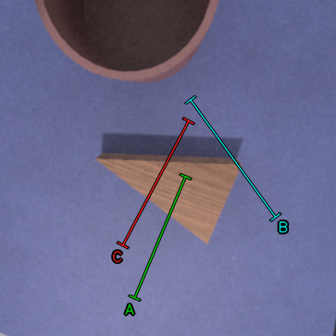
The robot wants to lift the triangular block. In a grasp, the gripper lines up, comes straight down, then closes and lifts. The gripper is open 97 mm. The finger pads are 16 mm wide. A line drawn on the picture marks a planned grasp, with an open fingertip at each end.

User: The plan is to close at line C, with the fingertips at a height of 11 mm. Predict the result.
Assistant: It's held firmly, and lifts cleanly.
